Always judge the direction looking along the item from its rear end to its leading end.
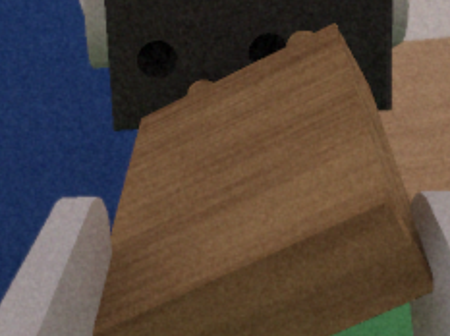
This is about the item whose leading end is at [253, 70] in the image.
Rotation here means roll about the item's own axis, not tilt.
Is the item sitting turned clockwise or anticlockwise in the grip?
Anticlockwise

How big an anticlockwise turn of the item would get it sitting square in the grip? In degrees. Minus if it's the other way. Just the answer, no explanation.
-27
